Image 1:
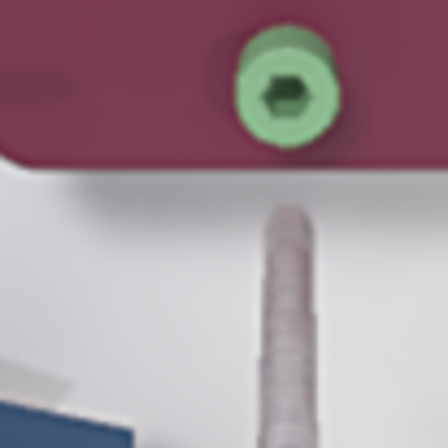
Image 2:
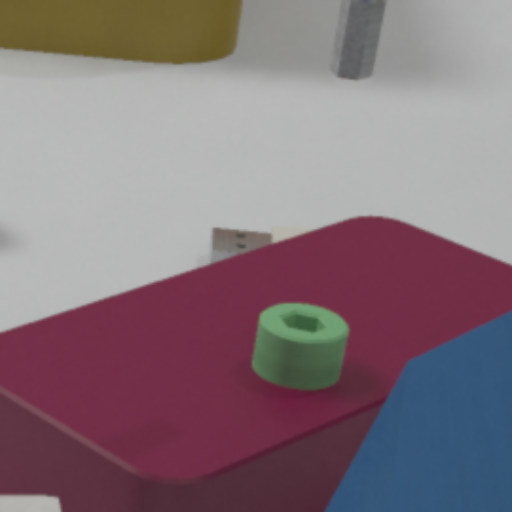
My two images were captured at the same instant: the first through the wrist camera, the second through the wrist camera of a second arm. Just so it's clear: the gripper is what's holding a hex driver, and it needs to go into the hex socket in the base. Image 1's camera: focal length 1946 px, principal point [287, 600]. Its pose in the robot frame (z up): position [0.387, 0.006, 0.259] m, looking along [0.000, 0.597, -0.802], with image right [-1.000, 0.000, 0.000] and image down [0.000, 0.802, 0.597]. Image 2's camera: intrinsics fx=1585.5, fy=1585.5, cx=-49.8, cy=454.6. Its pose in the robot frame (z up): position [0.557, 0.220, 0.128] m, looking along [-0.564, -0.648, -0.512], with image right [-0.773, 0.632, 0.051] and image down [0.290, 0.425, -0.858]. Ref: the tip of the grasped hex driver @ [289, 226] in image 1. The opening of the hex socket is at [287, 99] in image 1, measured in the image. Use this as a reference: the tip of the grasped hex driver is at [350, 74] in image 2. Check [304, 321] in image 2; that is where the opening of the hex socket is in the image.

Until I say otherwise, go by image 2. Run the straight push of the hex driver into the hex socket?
Yes. It's lined up and straight, so push it straight in.
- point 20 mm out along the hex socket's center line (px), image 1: [287, 167]
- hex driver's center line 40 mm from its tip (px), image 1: [288, 421]
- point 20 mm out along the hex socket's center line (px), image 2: [329, 187]
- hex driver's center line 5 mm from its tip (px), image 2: [357, 36]
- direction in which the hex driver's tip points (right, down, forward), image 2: [-0.05, 0.86, 0.51]
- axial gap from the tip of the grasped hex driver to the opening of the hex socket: 35.4 mm
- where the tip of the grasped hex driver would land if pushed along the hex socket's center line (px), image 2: [305, 320]
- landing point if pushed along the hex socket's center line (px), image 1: [288, 98]
